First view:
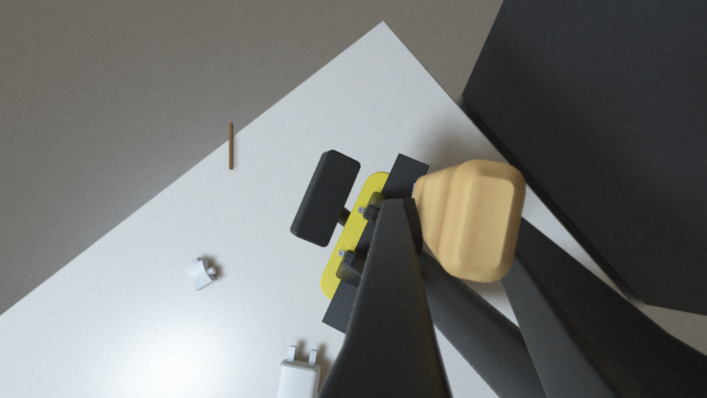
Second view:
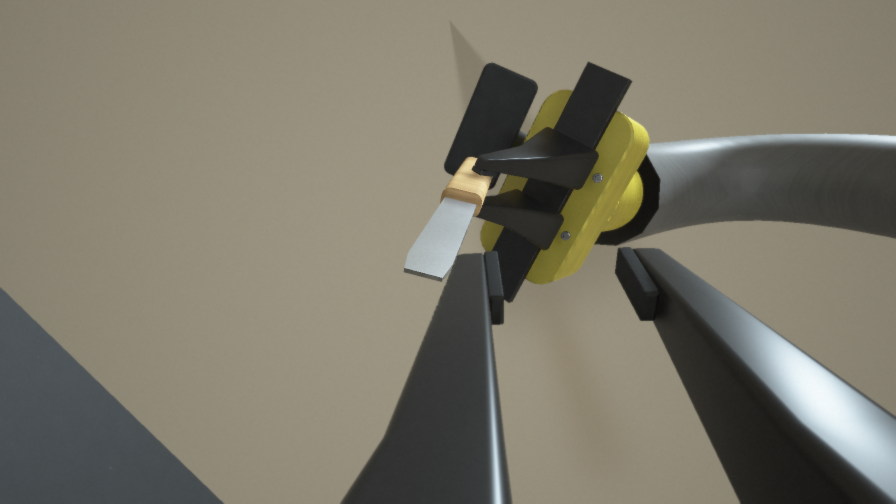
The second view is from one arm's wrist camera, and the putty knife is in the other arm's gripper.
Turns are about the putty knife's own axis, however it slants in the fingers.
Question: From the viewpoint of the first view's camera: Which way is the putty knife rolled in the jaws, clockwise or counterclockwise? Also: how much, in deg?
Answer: 12 degrees clockwise
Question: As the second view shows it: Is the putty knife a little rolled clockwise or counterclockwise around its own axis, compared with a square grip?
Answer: counterclockwise
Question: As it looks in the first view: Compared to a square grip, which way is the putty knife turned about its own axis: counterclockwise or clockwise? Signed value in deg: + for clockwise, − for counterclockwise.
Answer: +12
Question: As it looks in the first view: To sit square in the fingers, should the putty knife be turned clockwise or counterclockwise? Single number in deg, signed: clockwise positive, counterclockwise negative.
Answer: -12
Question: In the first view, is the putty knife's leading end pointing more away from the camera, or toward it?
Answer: away
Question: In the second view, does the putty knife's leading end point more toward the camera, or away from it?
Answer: toward
